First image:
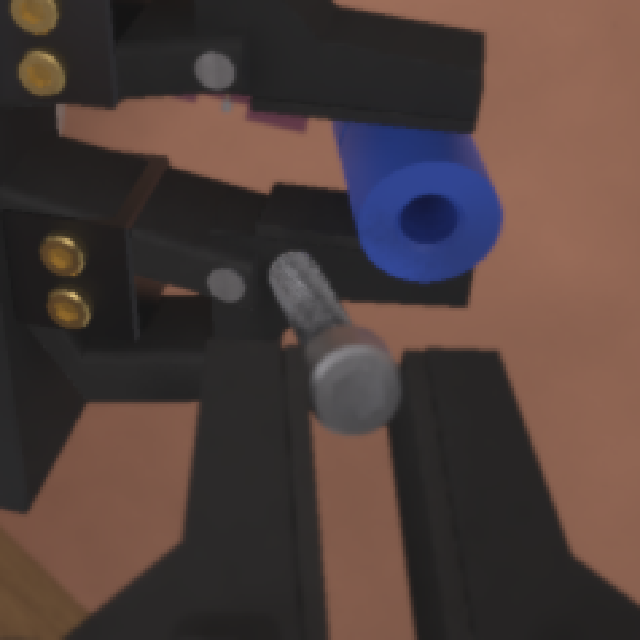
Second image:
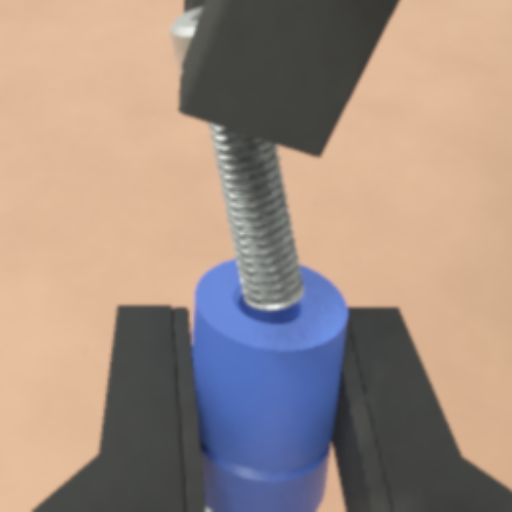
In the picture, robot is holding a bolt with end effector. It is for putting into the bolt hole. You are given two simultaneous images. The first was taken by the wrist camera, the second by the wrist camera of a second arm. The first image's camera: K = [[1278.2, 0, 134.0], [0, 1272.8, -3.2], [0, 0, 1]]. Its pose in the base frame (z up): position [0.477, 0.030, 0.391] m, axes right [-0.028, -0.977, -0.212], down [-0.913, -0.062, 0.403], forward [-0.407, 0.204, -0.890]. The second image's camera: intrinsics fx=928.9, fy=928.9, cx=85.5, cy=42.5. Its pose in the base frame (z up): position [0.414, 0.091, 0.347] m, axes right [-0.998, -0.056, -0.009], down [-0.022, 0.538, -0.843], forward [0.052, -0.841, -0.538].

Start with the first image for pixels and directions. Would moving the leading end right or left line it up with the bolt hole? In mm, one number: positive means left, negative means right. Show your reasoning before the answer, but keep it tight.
Leading end at [293, 274], bolt hole at [430, 223]
Gap along the axis ≈ 12.0 mm
Pushed straight in, it lands at [283, 204]
Its miss has a component of 138.3 px left
Scale that way ≈ 9.62 px/mm
Offset = 138.3 / 9.62 = 14.4 mm
Final answer: -14.4
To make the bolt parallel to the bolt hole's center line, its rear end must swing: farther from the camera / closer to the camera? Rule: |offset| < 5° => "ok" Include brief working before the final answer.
If it were straight, the bolt would be seen about 37° from end-on
It's seen about 26° from end-on
Its rear end leans 37 - 26 = 11° closer to the camera, so its leading end points farther from the camera
Final answer: farther
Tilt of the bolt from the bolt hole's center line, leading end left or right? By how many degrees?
left, 10°
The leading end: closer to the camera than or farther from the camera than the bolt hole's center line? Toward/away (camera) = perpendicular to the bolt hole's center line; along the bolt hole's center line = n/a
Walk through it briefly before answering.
The first image: leading end at [293, 274], bolt hole at [430, 223]
The second image: leading end at [274, 294], bolt hole at [270, 300]
Let g be the gap along the axis, d the offset away from the first image's camera, and s the offset to the right in the first image
s ≈ -14.4 mm
In the first image it looks 1.0 mm out along the axis: 0.58 g + 0.81 d + 0.07 s = 1.0
In the second image it looks 0.3 mm across the axis (right is positive): 0.91 d - 0.41 s = 0.3
Solving: g = 12.1 mm, d = -6.2 mm
Final answer: closer
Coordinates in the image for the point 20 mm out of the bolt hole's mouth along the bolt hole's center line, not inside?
[472, 347]
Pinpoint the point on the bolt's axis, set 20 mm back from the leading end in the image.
[345, 371]
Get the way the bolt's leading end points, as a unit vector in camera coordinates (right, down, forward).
[-0.09, -0.18, 0.98]
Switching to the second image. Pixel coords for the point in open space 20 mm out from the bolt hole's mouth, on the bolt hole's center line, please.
[285, 121]
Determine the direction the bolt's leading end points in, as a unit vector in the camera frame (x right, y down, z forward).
[0.22, 0.95, 0.24]
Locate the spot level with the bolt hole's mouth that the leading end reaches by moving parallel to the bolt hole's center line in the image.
[263, 411]
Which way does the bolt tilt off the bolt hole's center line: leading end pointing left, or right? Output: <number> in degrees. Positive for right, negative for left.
+14
